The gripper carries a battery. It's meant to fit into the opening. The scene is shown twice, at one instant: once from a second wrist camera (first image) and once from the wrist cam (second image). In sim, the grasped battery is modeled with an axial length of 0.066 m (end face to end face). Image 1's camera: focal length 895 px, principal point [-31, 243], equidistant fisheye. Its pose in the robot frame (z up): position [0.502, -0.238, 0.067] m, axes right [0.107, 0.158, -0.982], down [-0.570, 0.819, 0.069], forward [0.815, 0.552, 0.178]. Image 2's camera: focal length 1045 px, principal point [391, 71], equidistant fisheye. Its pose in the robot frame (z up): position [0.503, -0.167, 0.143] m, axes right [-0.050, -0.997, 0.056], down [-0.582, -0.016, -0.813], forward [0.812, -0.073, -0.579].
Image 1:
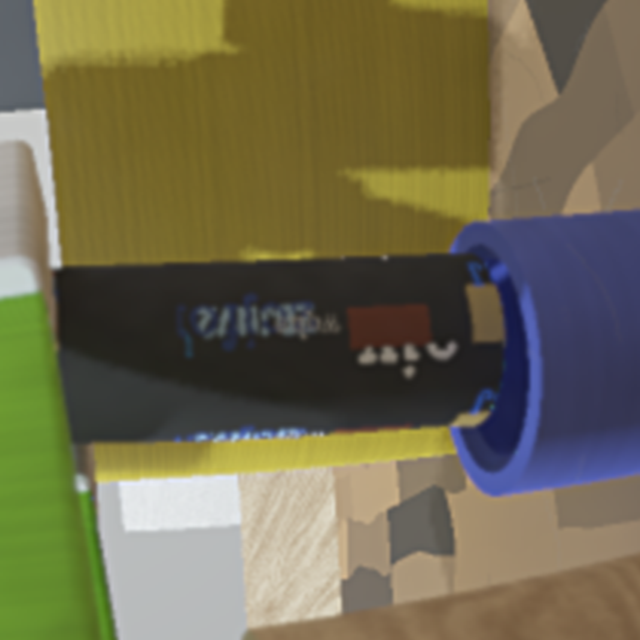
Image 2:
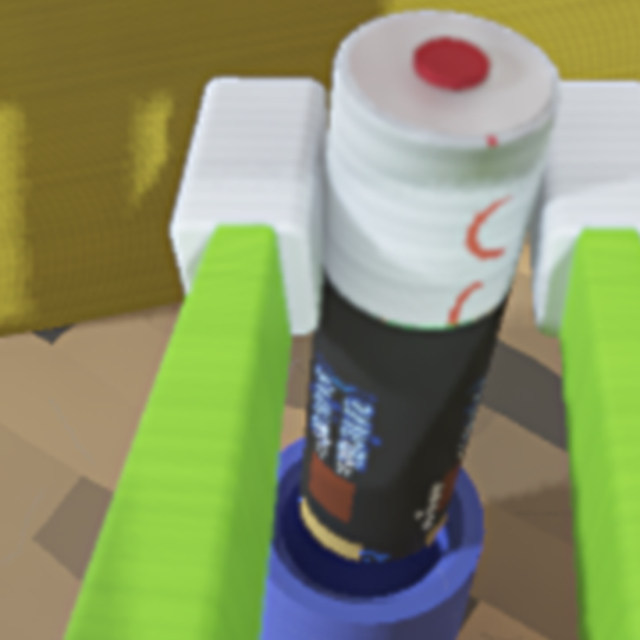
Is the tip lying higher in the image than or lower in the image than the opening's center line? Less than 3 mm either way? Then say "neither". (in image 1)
neither

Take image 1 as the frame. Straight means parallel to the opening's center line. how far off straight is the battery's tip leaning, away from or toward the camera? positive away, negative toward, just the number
+2°

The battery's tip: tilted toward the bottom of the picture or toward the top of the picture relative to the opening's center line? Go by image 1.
down

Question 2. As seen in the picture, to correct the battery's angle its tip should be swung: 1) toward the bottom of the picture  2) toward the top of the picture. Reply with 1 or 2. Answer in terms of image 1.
2

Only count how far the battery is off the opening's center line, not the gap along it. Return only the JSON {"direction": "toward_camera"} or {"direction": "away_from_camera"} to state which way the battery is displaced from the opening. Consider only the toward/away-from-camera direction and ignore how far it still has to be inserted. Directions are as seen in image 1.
{"direction": "away_from_camera"}
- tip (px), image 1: [472, 338]
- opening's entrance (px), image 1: [483, 359]
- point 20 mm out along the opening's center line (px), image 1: [305, 376]
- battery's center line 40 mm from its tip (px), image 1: [103, 354]
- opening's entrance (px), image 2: [366, 517]
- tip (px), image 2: [374, 498]
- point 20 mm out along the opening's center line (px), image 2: [373, 426]
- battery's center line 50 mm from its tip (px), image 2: [426, 207]
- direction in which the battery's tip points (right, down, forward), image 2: [-0.11, 0.81, 0.58]
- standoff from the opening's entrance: 0.8 mm
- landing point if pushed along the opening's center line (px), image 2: [373, 502]
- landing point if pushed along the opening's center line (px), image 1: [478, 337]

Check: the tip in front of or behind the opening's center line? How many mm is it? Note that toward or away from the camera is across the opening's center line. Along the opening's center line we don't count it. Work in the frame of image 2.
behind, 2.4 mm

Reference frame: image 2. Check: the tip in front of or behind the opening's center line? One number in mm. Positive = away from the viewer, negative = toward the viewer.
2.4
